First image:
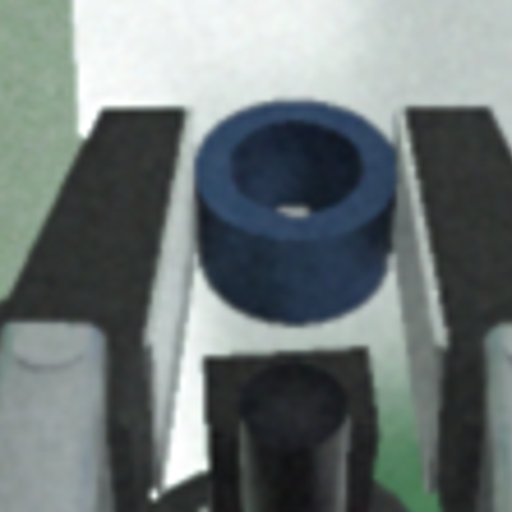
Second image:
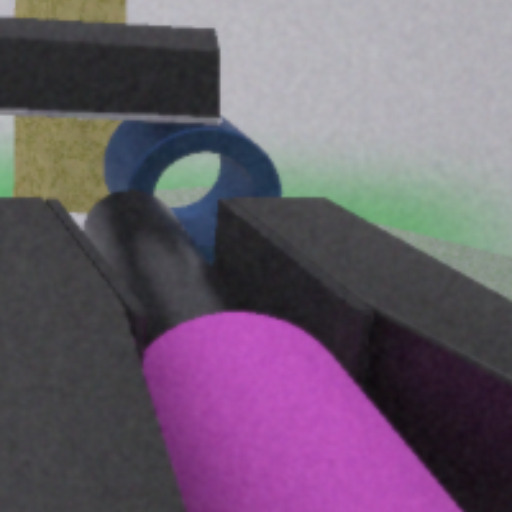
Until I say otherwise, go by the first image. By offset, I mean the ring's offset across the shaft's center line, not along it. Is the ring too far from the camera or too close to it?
Too far from the camera, by 11 mm.
